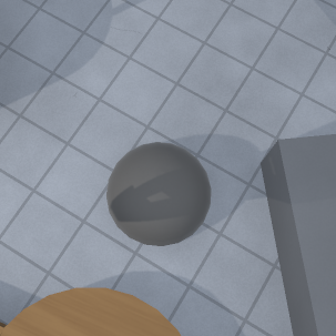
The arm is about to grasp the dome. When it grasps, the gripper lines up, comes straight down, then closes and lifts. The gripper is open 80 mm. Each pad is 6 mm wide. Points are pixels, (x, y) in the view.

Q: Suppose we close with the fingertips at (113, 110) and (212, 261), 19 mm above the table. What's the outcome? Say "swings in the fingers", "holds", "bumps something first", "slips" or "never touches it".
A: slips
